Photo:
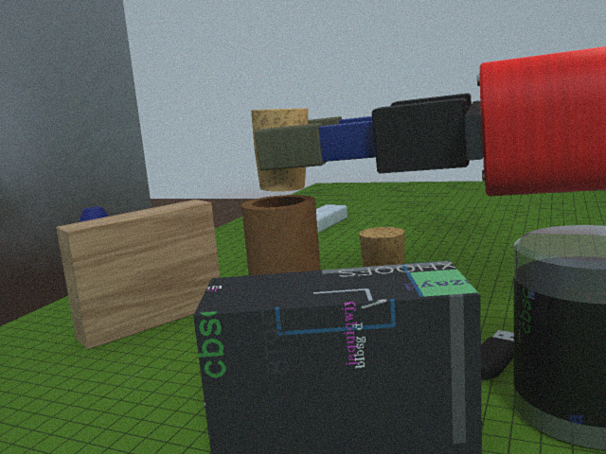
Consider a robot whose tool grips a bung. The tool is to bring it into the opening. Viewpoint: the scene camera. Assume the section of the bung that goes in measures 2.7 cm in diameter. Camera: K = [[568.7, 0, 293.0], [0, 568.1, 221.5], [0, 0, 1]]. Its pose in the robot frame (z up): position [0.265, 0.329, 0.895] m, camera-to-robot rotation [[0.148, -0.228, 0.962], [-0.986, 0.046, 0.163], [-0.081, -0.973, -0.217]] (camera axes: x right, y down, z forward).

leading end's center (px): (282, 187)
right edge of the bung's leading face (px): (304, 187)
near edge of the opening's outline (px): (278, 206)
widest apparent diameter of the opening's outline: 53 px
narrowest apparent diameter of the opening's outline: 10 px
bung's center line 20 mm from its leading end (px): (281, 148)
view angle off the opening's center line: 80°
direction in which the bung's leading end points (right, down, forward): [0.03, 0.98, 0.21]
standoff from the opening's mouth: 7.4 mm
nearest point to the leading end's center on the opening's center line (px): (277, 187)
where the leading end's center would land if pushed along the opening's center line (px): (283, 201)
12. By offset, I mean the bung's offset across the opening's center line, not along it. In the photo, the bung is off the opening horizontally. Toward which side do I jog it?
The left side
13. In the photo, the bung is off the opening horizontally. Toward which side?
The right side
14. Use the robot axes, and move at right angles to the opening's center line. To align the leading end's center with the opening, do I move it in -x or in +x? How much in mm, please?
0.6 mm +x
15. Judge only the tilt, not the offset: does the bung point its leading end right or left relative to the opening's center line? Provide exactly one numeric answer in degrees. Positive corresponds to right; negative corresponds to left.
-3
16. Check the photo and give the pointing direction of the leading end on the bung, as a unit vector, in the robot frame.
[-0.01, 0.05, -1.00]
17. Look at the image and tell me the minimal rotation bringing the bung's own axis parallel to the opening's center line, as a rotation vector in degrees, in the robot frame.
[-3, -1, 0]
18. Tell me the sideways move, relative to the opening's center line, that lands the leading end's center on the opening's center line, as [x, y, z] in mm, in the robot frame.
[0.6, 2.8, 0.0]
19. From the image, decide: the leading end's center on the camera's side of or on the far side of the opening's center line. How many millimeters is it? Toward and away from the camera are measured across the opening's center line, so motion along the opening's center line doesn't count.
Hard to tell from this view: probably between 6.0 mm to the camera's side and 6.0 mm to the far side. I'd look again from closer, or from another side.
